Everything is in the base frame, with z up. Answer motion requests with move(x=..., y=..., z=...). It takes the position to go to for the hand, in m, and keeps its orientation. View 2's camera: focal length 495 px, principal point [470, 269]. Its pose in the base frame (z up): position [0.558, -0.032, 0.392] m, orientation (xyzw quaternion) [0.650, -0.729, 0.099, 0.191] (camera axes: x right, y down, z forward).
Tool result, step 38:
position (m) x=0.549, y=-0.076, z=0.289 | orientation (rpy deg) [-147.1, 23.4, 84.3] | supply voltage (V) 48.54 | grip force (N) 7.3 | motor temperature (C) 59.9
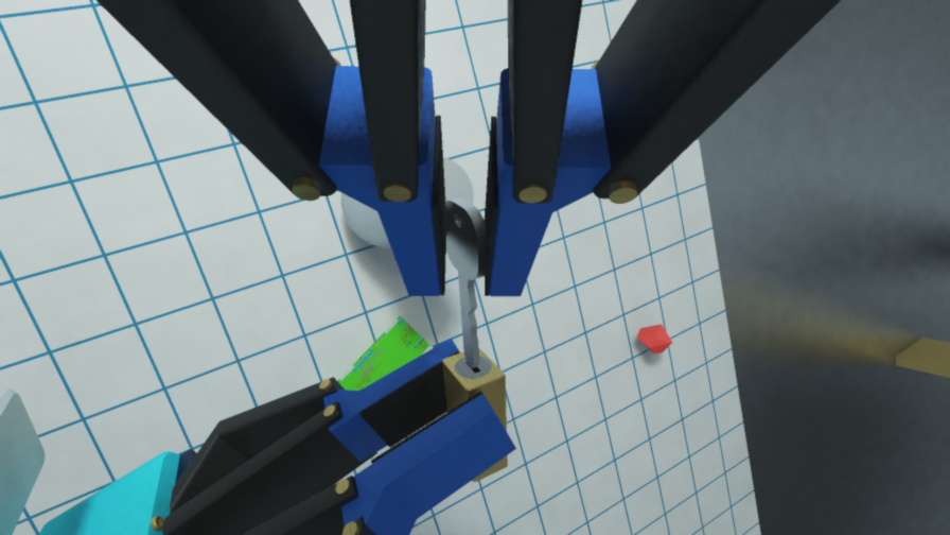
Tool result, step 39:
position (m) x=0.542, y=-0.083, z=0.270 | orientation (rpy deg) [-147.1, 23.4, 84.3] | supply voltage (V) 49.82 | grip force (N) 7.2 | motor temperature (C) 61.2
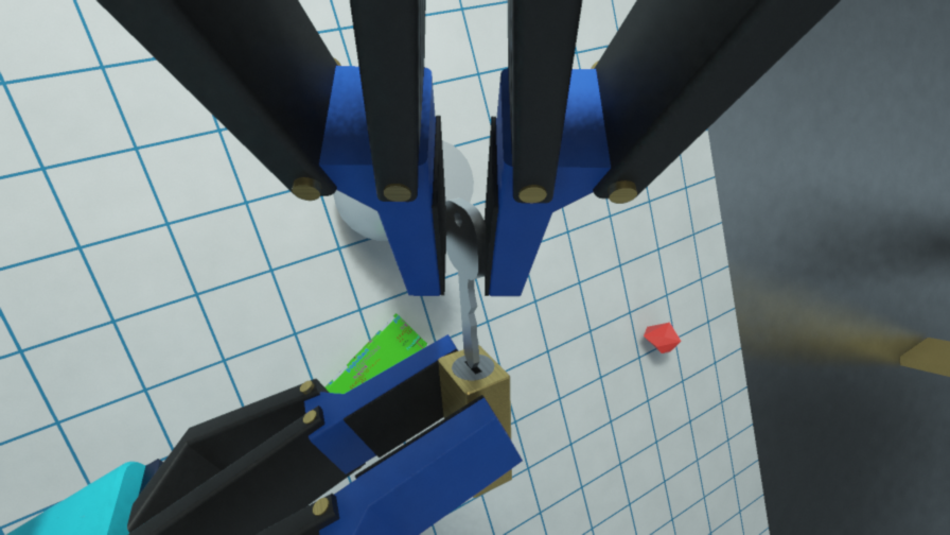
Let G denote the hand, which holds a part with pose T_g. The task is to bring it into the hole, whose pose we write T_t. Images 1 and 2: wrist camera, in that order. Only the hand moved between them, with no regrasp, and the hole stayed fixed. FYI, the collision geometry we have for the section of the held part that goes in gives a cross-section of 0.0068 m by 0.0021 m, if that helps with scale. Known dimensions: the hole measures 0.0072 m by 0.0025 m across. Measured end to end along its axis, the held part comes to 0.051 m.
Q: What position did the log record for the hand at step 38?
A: x=0.549, y=-0.076, z=0.289
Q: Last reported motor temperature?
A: 61.2 C
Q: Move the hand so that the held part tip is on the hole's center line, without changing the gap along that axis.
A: move(x=0.542, y=-0.083, z=0.270)
